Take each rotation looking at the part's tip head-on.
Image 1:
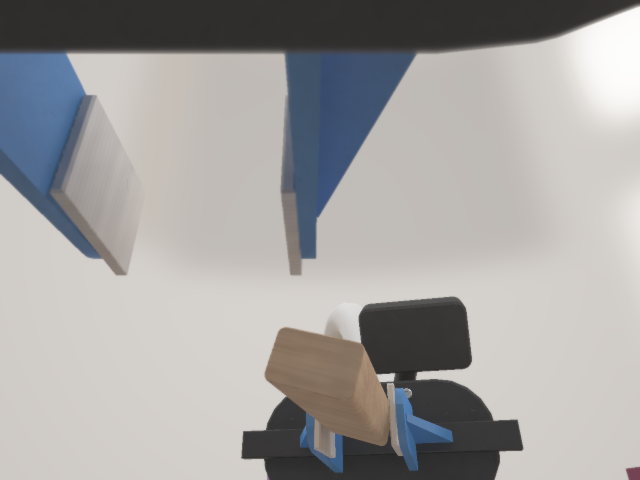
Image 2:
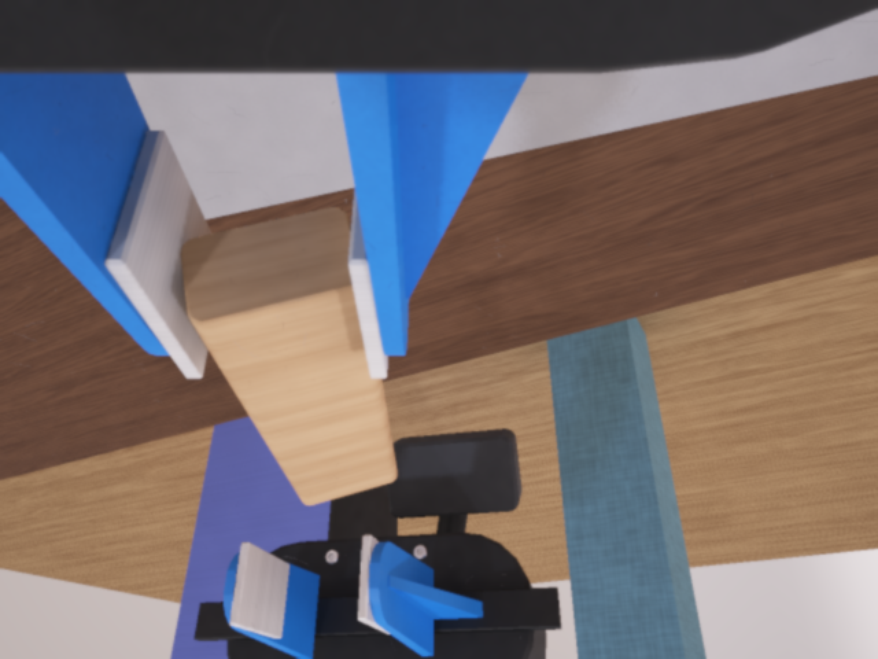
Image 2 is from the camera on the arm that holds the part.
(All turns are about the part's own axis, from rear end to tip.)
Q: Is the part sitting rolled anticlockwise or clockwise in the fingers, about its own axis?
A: clockwise

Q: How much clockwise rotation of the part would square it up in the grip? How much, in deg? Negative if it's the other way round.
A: -17
